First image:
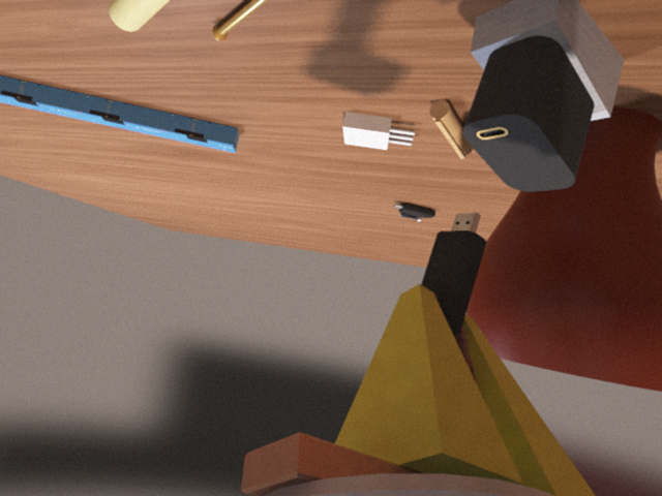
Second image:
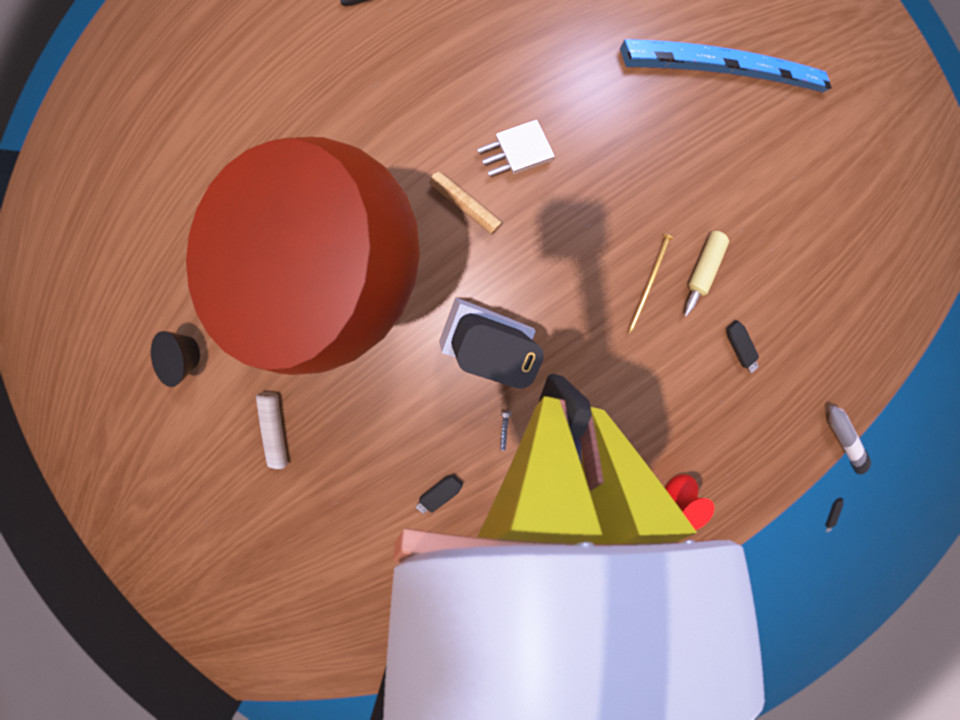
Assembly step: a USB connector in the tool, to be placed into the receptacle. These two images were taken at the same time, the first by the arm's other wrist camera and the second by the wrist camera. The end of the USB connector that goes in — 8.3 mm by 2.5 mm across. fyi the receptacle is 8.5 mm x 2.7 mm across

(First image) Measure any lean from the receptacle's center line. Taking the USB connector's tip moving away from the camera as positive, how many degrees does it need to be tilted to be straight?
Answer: 4°
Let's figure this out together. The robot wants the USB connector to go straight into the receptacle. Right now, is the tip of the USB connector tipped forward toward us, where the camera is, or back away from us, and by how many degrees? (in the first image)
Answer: Forward toward us, 4 degrees.
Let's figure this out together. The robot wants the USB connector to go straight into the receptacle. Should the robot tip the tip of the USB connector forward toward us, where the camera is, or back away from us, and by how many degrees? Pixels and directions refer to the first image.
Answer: Back away from us, 4 degrees.
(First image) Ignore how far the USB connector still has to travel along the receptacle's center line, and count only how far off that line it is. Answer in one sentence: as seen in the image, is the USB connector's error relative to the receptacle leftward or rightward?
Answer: Its error is rightward.
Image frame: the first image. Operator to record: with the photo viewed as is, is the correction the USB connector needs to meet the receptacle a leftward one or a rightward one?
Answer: Leftward
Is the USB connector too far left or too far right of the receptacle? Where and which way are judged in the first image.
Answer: right
